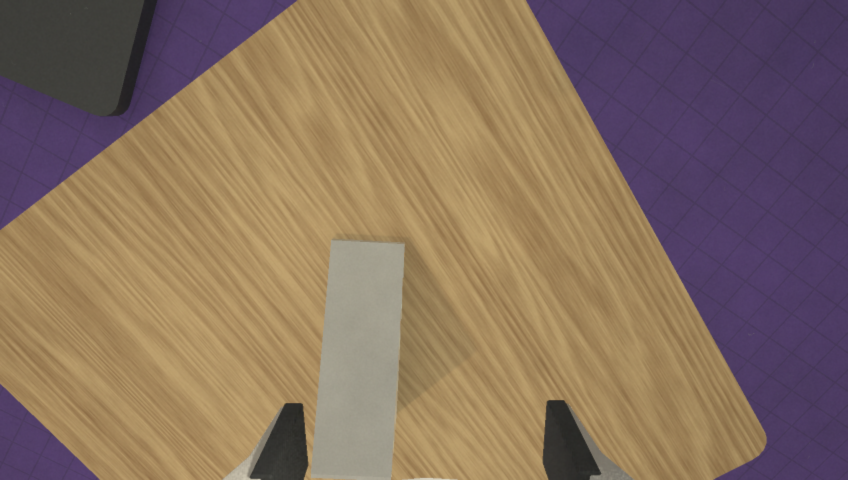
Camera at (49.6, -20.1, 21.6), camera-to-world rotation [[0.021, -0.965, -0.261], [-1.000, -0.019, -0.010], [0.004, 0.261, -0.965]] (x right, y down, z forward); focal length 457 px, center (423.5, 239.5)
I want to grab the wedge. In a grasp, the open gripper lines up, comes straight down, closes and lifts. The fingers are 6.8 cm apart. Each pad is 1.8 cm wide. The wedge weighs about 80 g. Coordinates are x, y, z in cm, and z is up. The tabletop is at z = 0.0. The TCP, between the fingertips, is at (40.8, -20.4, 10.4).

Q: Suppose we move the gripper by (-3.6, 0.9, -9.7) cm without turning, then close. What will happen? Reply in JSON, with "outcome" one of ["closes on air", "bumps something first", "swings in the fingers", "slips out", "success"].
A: {"outcome": "bumps something first"}

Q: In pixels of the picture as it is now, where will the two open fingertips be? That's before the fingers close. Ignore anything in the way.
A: (338, 366) and (471, 365)

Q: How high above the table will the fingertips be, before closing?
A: 0.7 cm

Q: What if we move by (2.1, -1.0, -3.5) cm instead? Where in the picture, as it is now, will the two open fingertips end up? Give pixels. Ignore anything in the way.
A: (357, 316) and (552, 314)

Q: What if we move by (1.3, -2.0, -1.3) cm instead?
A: (379, 370) and (601, 367)

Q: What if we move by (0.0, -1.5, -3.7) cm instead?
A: (371, 366) and (557, 364)
